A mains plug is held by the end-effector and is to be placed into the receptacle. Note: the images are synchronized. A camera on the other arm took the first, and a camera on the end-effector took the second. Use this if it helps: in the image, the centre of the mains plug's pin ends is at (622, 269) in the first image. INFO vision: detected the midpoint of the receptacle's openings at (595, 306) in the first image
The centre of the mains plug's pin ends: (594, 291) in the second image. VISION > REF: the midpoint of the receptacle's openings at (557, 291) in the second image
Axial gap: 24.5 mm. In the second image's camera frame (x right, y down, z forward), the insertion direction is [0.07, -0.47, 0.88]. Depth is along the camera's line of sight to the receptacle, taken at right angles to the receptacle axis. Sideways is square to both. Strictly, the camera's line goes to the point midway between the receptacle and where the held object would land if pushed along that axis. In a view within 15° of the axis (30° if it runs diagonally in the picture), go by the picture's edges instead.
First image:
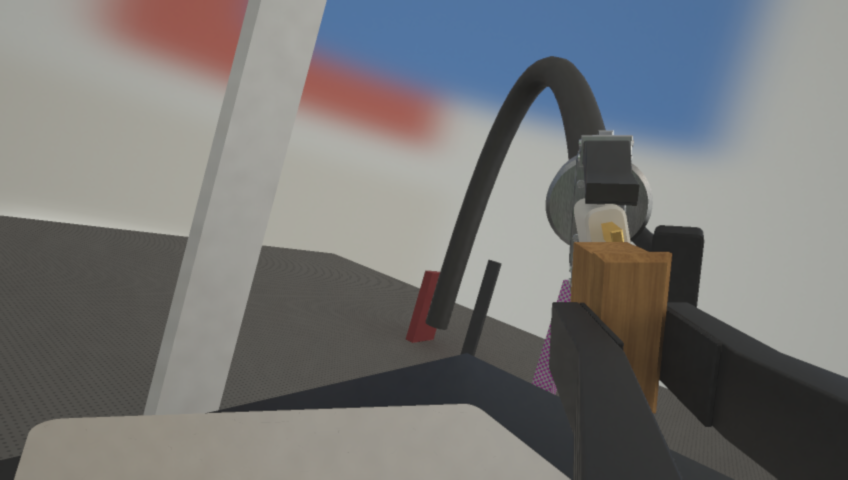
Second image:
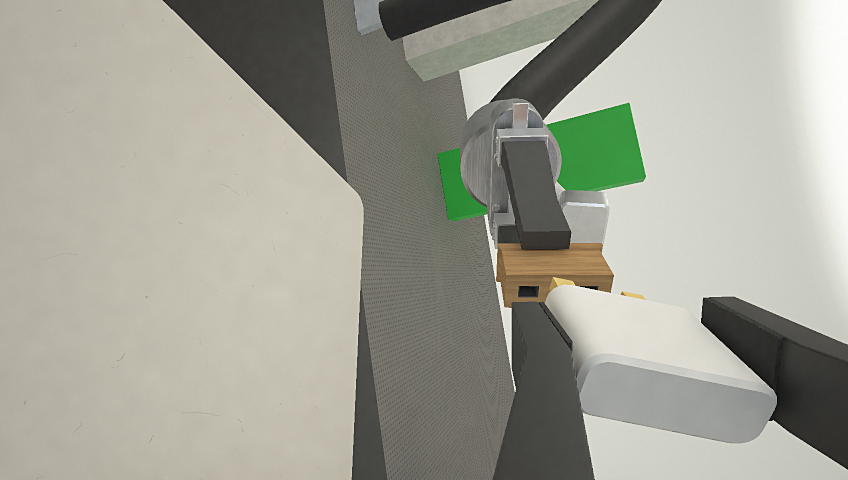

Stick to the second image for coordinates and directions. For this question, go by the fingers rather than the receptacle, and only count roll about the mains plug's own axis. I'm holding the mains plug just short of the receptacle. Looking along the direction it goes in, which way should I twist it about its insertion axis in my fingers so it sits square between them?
Counterclockwise
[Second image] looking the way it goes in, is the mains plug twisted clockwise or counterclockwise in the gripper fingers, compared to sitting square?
clockwise
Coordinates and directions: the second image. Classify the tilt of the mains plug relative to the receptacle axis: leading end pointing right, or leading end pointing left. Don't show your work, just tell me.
Left
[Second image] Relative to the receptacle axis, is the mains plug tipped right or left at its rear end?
Right
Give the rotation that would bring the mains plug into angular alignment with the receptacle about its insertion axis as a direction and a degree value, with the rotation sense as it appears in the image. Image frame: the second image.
anticlockwise 12.8 deg
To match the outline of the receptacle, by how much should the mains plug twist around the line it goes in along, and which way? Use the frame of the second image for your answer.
Anticlockwise, 12.8°.
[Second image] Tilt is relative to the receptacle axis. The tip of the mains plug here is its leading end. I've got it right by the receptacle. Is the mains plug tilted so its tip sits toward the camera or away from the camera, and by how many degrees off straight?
Tip away from the camera, 8.2°
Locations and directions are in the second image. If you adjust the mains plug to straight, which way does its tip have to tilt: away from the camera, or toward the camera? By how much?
Toward the camera, 8.2 degrees
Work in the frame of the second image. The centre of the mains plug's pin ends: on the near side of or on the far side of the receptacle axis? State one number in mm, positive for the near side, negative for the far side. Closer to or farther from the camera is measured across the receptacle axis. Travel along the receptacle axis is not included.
+13.9
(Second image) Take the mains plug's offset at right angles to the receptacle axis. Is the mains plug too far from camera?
No
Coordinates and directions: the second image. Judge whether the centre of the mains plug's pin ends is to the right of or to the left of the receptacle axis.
Right
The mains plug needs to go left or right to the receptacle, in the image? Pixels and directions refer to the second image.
Left
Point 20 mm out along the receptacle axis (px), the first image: (575, 286)
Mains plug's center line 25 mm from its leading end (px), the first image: (608, 253)
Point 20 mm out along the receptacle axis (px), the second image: (569, 325)
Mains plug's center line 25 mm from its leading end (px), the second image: (624, 332)
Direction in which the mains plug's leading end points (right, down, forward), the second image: [0.06, -0.32, 0.94]
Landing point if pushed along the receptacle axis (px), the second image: (576, 252)
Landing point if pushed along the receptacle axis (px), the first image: (656, 290)
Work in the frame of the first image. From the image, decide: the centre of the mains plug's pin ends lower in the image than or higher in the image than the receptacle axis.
Higher
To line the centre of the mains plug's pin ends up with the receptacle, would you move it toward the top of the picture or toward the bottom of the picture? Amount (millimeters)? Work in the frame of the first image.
Down, 5.1 mm
